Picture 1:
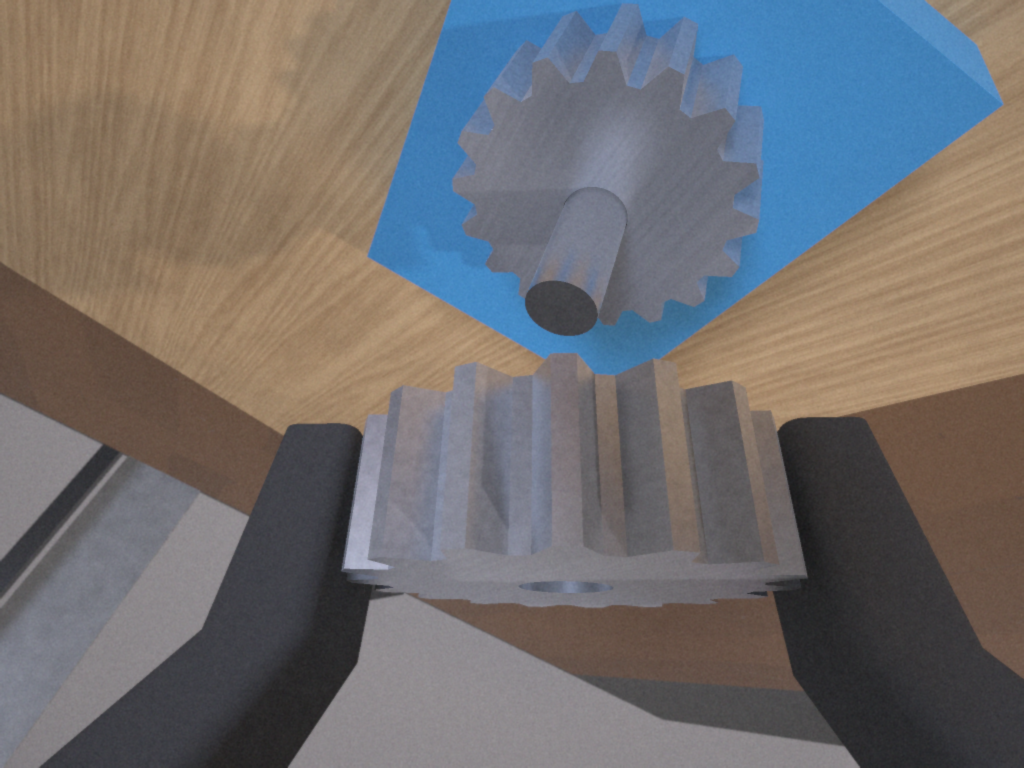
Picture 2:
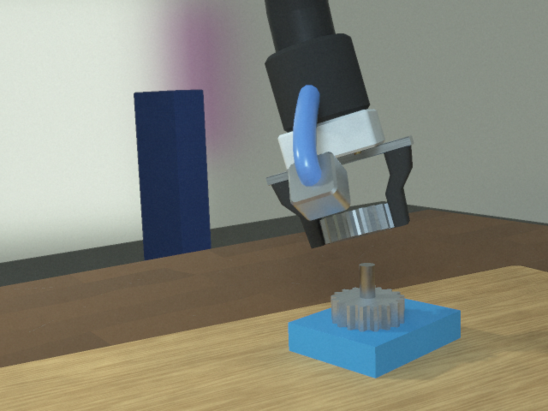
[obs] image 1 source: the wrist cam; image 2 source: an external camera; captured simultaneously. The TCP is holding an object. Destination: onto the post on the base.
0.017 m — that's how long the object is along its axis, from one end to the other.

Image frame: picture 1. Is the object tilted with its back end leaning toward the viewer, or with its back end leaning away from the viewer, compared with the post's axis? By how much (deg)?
8° away
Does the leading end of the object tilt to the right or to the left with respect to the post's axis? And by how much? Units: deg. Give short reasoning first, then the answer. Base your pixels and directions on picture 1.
Leading end at (563, 450)
10 mm back along its center line: (564, 528)
If it were straight, that would be at (542, 520)
The difference has a component of 24.4 px to the right
At about 8.38 px/mm, that's 24.4 / 8.38 = 2.9 mm
Its back end leans asin(2.9 / 10) = 17° that way, so its leading end points to the left
Final answer: 17° left
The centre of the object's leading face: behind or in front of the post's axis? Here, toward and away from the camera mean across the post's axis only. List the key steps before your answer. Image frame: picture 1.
Picture 1: leading end at (563, 450), post at (560, 309)
Picture 2: leading end at (360, 235), post at (367, 264)
Let g be the gap along the axis, d the offset away from picture 1's camera, and s the offset to the right in picture 1
s ≈ 6.3 mm
In picture 1 it looks 16.9 mm out along the axis: 0.72 g + 0.69 d - 0.04 s = 16.9
In picture 2 it looks 19.9 mm out along the axis: 0.97 g + 0.22 d + 0.08 s = 19.9
Solving: g = 18.8 mm, d = 5.2 mm
Final answer: Behind
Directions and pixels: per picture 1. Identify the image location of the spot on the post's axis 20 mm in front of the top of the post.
(519, 422)
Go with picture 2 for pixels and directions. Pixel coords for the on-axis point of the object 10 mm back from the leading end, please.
(356, 221)
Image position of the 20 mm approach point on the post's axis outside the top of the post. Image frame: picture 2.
(366, 235)
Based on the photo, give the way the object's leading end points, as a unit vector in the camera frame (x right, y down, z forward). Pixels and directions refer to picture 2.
[0.23, 0.97, -0.10]
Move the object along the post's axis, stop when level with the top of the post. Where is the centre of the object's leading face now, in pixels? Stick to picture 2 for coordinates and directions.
(360, 262)
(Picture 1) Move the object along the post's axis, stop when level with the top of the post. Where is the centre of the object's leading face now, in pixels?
(594, 346)
